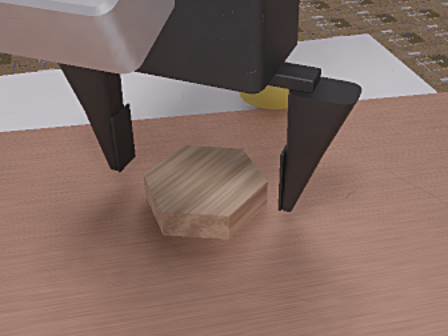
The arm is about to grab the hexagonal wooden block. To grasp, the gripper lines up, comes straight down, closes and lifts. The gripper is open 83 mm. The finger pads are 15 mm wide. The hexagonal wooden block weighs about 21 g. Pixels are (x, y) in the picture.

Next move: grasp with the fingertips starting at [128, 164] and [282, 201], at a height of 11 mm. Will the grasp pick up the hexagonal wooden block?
Yes
